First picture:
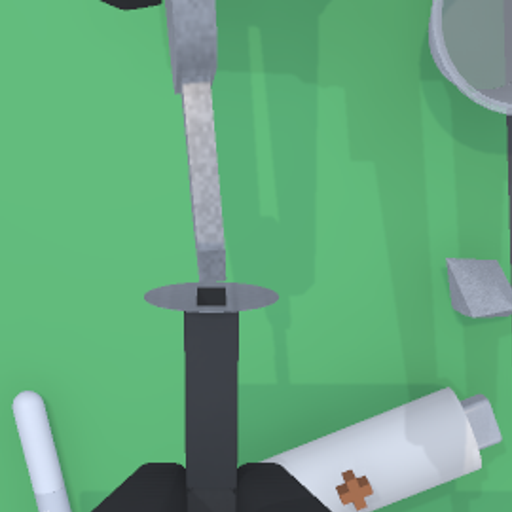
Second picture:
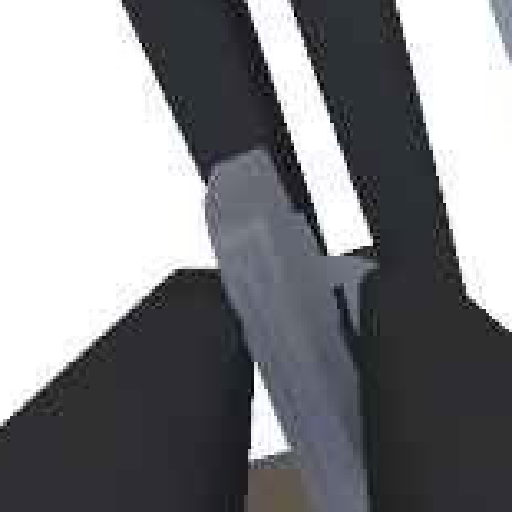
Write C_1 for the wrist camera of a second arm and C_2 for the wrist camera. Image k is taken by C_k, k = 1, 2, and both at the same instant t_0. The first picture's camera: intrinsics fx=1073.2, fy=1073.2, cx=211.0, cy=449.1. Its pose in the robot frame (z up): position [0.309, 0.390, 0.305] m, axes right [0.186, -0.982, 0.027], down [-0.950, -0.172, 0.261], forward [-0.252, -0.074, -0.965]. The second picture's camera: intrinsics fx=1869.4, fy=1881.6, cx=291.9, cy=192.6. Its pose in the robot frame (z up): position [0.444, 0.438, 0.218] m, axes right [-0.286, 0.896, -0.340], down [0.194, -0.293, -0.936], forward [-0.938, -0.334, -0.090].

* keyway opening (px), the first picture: (211,296)
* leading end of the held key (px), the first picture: (212,280)
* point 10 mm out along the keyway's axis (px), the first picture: (211,200)
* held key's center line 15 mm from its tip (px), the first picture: (198,123)
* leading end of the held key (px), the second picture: (305,256)
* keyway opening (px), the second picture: (339,340)
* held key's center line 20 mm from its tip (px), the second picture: (306,313)
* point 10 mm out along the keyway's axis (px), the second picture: (324,355)
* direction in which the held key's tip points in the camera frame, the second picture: [0.01, -0.17, 0.98]
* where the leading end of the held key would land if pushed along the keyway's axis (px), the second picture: (311,253)
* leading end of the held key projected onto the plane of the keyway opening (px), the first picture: (212,313)
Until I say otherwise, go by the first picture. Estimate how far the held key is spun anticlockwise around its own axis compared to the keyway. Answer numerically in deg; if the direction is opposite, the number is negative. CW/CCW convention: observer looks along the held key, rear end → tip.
+3.0
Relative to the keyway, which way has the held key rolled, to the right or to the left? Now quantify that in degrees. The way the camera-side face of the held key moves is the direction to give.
right, 3.0 deg
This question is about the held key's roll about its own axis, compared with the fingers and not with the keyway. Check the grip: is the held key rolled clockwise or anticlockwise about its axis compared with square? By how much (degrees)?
anticlockwise, 20.8 deg
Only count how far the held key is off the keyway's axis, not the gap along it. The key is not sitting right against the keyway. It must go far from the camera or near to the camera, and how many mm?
Far from the camera, by 7.7 mm.
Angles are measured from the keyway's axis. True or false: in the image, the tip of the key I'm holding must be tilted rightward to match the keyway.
False
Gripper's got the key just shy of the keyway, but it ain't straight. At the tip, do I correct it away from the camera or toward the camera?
Away
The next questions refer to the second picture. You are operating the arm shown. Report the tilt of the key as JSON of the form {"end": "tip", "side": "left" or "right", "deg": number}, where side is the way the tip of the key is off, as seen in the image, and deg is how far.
{"end": "tip", "side": "left", "deg": 8.0}
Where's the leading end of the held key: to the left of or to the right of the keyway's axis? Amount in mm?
left, 2.5 mm
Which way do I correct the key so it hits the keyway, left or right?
right
